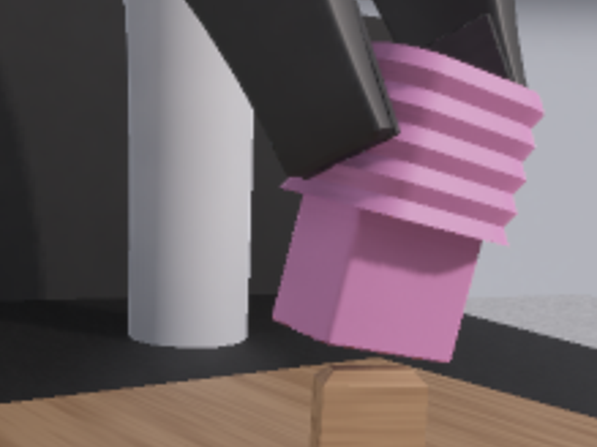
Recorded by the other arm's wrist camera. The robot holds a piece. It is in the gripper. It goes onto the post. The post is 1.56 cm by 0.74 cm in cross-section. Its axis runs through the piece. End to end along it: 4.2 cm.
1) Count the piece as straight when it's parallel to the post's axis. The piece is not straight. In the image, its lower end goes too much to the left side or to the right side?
left
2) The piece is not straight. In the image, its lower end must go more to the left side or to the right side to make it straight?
right
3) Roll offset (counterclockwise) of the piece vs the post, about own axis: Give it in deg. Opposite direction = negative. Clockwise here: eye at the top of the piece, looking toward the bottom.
21.1
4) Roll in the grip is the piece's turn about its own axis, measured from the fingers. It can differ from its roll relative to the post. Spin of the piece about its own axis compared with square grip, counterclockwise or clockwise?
clockwise
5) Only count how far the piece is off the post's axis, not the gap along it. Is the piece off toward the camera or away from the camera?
away from the camera
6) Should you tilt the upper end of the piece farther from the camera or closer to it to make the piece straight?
closer
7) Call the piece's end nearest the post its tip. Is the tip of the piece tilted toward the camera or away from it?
toward
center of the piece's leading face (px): (361,341)
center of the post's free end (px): (370,368)
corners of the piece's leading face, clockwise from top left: (268,317), (391,338), (452,364), (325,344)
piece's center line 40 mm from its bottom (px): (428,82)
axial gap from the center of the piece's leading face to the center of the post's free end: 3.0 mm
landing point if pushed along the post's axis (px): (359,360)
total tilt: 11.7°
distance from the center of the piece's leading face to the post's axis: 5.2 mm
